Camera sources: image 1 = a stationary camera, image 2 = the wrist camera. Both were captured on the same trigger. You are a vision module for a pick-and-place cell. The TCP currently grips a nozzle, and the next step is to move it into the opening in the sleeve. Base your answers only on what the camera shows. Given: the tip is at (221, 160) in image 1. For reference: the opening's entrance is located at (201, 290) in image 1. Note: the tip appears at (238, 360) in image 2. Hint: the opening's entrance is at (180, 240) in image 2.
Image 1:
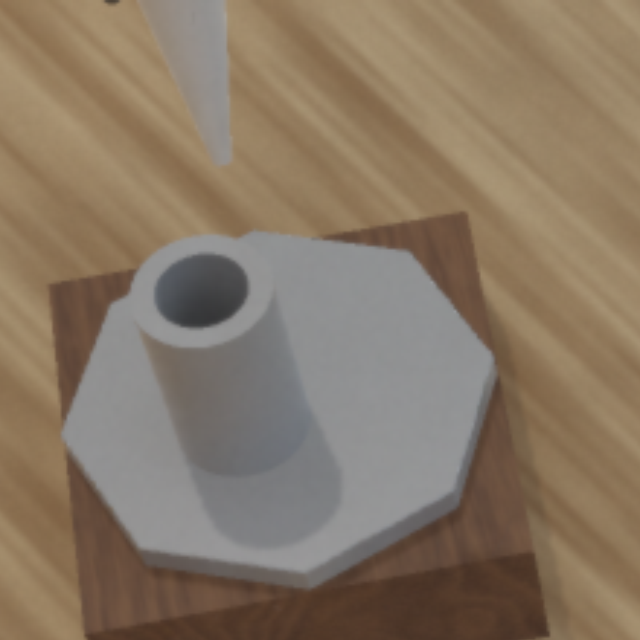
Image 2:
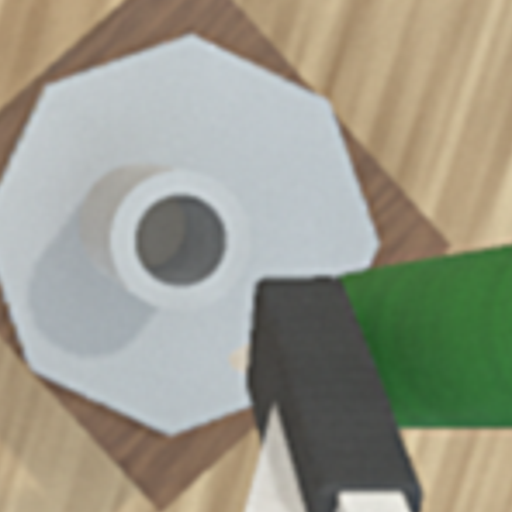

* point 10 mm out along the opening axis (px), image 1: (185, 240)
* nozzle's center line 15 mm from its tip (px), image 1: (194, 47)
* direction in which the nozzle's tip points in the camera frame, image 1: [0.06, 0.73, 0.68]
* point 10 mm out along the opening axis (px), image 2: (197, 247)
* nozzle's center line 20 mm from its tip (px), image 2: (330, 352)
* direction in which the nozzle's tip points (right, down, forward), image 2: [-0.28, 0.18, 0.94]
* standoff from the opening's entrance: 31.0 mm
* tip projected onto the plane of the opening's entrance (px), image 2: (179, 322)
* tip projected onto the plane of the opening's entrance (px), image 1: (269, 323)
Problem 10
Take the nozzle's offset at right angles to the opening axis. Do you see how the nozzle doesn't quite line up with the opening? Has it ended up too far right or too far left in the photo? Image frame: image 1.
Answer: It's ended up too far right.
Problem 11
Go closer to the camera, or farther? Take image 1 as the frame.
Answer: Farther.
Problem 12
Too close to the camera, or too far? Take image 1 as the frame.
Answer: Too close.
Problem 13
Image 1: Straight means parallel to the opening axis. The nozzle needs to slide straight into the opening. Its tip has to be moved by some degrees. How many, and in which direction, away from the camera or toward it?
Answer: 17 degrees, away from the camera.
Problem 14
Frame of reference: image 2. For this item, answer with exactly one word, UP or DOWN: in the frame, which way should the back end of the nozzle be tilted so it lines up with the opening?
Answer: DOWN
